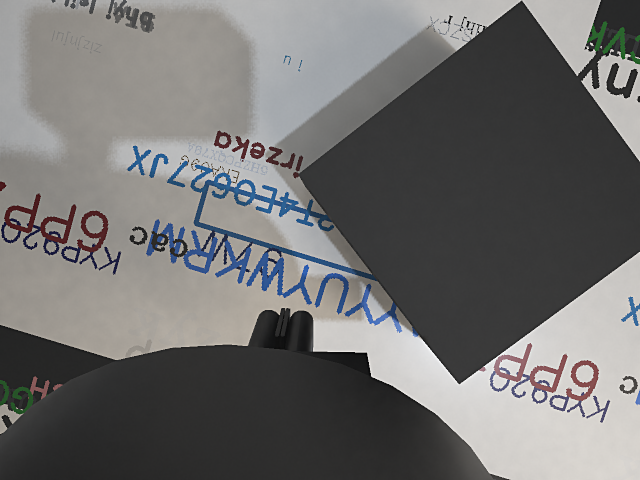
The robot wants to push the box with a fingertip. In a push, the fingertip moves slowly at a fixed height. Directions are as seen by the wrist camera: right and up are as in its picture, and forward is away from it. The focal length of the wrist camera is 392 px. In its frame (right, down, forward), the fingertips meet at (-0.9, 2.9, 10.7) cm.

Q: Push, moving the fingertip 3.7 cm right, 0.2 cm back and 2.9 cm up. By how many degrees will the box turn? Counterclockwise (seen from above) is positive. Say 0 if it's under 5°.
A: 0

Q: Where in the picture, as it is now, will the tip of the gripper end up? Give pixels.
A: (424, 240)

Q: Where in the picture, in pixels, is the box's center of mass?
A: (463, 200)

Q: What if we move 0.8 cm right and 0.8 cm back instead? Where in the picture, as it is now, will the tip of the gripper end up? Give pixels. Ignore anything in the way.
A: (315, 353)
